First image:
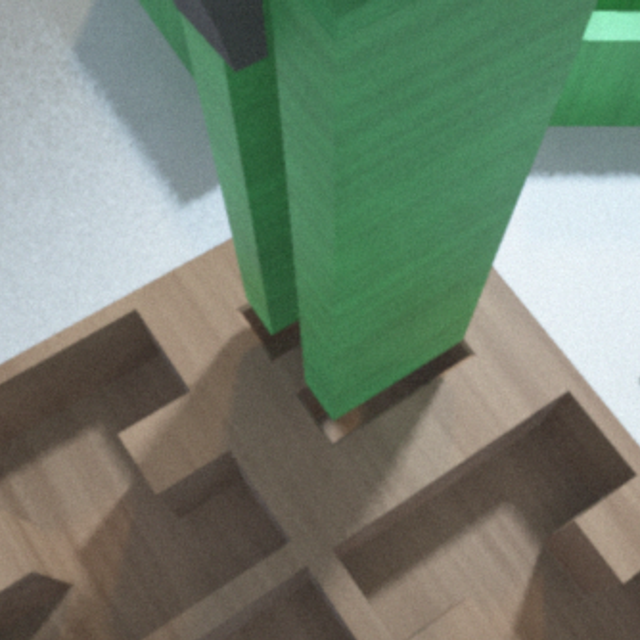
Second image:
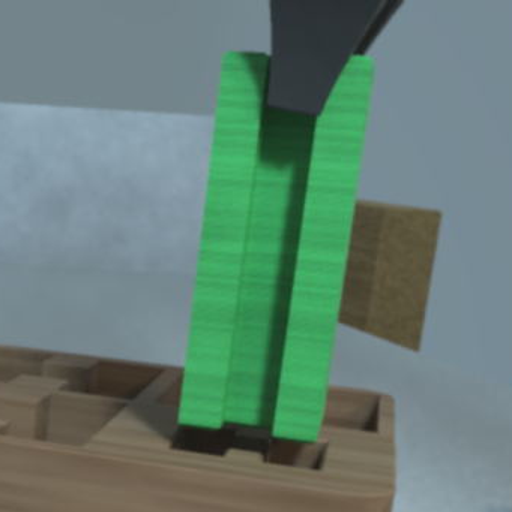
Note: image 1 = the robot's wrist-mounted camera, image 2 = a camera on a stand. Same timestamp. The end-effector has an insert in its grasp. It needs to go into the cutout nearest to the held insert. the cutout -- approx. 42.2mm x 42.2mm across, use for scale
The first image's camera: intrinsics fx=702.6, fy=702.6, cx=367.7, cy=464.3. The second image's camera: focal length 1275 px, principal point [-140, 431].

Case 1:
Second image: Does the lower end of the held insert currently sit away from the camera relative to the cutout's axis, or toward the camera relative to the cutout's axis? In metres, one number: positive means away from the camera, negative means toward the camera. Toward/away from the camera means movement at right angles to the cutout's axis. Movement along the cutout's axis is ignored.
+0.0004
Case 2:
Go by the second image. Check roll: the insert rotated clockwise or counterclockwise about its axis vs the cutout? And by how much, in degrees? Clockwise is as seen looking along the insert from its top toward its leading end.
0°
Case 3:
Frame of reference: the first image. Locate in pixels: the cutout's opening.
[355, 332]
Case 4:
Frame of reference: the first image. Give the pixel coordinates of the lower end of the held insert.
[354, 321]
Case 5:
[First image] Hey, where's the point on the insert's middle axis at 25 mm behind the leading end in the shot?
[358, 264]
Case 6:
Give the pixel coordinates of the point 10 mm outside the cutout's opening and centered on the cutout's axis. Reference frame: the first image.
[356, 313]
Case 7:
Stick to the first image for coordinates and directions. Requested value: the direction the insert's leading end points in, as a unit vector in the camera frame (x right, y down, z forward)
[-0.05, 0.28, 0.96]
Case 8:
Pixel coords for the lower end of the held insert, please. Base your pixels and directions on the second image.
[252, 423]
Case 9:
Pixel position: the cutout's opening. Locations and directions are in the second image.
[248, 443]
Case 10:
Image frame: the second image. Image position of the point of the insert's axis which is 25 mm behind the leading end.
[263, 341]
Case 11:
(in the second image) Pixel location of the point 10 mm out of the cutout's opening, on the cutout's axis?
[253, 411]
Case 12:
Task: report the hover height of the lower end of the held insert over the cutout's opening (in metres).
0.0061
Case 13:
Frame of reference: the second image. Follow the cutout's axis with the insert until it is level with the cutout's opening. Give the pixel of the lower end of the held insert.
[249, 443]
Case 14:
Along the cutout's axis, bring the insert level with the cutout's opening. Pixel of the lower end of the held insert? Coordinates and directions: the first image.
[353, 332]
